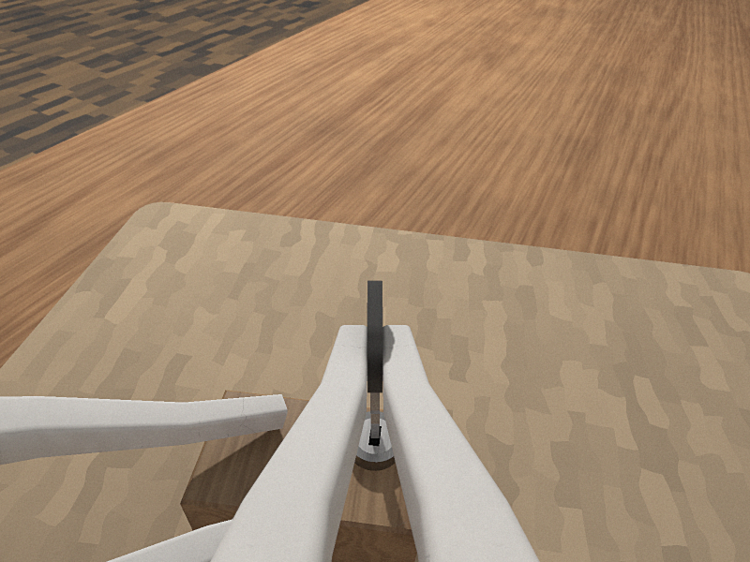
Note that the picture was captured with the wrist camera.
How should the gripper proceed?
Tilt the grasped key's back end 3 deg to the right, pivoting on its bottom. Turn it 6 deg clockwise, as seen from its back end. Then push it straight in.
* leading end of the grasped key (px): (375, 435)
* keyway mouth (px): (375, 435)
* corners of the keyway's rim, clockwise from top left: (371, 424), (381, 426), (379, 446), (368, 445)
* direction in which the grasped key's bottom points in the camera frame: [0.00, 0.74, 0.67]
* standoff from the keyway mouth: 0.2 mm
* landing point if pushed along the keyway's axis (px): (375, 435)
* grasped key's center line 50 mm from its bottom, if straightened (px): (384, 322)
